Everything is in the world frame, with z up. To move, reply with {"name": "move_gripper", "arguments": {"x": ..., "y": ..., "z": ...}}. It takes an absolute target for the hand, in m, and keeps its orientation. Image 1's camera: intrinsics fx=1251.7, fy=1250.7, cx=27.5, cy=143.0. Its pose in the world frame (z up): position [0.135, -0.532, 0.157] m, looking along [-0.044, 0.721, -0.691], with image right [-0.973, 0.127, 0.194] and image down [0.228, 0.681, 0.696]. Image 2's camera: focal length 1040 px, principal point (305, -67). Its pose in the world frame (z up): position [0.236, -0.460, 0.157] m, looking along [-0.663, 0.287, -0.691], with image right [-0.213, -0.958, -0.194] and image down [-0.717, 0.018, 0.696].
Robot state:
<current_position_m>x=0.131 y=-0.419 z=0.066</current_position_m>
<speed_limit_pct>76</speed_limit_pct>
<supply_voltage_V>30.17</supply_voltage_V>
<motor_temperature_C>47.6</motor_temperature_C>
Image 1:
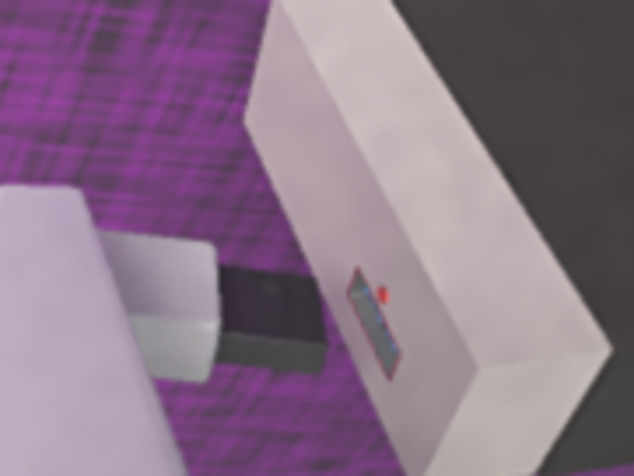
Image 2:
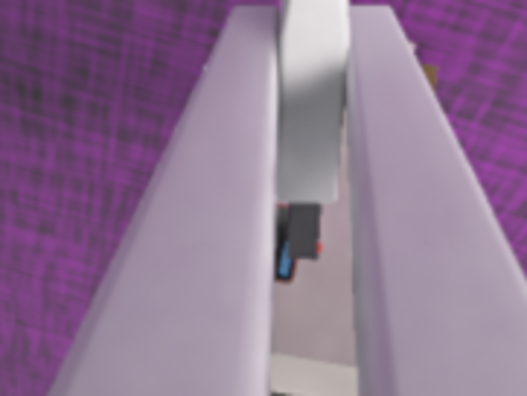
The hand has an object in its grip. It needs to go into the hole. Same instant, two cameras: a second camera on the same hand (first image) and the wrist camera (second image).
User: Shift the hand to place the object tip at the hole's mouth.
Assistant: {"name": "move_gripper", "arguments": {"x": 0.124, "y": -0.414, "z": 0.064}}

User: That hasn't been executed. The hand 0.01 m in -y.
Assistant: {"name": "move_gripper", "arguments": {"x": 0.131, "y": -0.429, "z": 0.066}}
